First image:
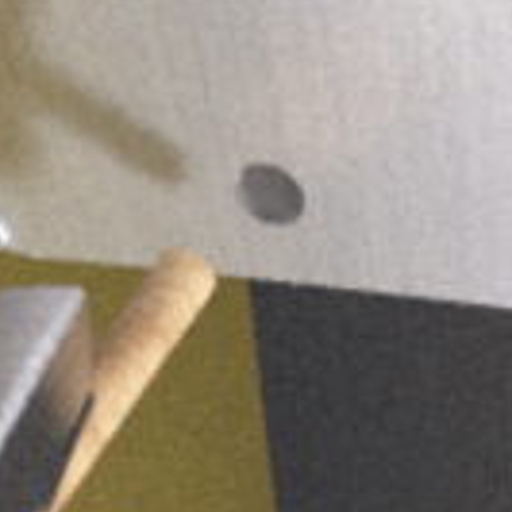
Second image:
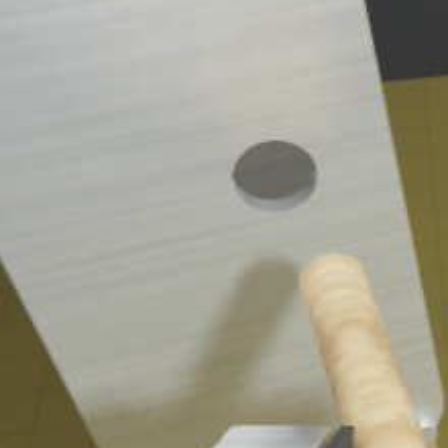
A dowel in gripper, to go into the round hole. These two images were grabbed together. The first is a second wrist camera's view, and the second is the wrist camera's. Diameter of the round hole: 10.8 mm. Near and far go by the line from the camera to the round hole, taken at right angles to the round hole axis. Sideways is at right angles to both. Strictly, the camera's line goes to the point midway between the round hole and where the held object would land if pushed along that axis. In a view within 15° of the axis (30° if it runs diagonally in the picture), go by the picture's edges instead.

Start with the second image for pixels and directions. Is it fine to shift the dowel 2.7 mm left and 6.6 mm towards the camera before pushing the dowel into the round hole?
Yes. It's already straight, so go ahead.
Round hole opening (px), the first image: (269, 195)
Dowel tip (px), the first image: (189, 269)
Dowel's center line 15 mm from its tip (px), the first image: (137, 340)
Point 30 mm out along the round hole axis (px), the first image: (178, 329)
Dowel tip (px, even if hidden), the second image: (331, 276)
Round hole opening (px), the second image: (275, 176)
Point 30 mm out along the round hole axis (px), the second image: (320, 317)
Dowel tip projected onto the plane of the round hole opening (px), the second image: (309, 212)
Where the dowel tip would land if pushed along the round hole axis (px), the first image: (232, 209)
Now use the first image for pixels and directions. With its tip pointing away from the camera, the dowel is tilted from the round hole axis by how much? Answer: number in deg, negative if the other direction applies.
-1
